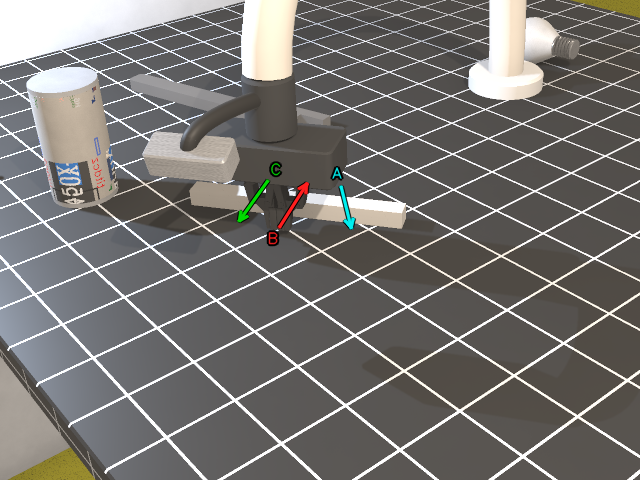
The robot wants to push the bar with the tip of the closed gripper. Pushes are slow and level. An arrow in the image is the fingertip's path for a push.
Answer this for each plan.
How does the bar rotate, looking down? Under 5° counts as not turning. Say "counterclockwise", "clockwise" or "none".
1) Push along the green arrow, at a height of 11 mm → counterclockwise
